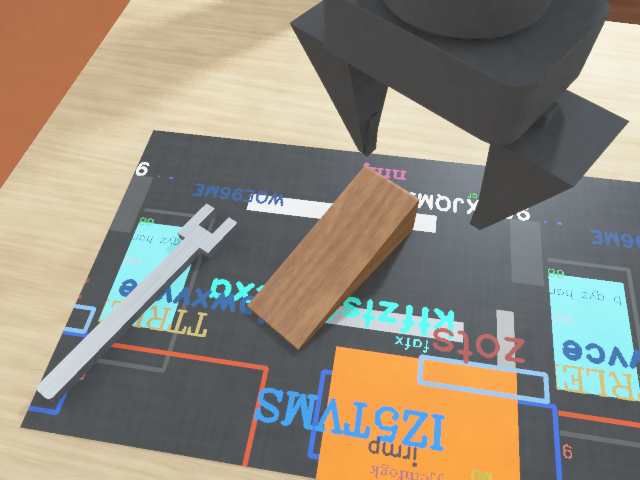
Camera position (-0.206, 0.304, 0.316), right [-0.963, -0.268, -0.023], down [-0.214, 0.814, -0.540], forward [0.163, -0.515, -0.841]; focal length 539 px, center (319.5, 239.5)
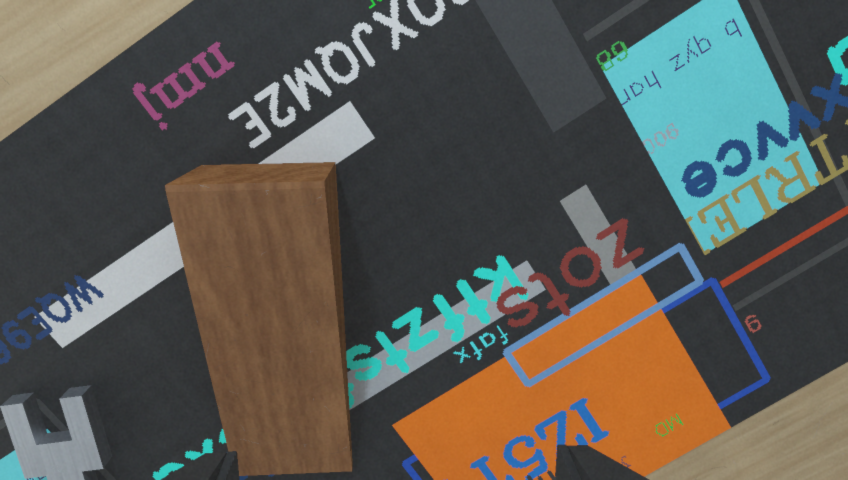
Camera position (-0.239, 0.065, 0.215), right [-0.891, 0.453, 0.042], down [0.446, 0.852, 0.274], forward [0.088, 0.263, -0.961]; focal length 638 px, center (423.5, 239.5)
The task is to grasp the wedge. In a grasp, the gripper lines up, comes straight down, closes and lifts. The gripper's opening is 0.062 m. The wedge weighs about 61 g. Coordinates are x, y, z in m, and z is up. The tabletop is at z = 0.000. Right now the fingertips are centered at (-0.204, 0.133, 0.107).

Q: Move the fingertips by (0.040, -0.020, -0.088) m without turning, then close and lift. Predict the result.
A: It's held firmly, and lifts cleanly.
